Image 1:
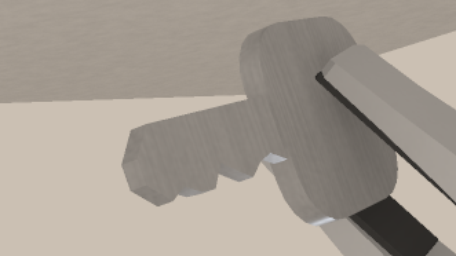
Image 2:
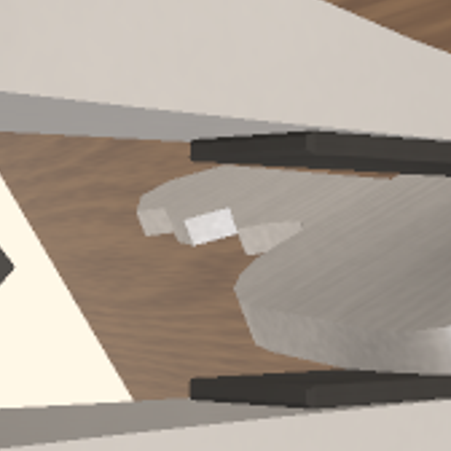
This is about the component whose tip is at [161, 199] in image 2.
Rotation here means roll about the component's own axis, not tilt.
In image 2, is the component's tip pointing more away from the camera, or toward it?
Away
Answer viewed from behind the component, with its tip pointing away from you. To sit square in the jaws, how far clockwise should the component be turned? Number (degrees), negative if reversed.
27
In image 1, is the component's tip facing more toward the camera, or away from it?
Toward
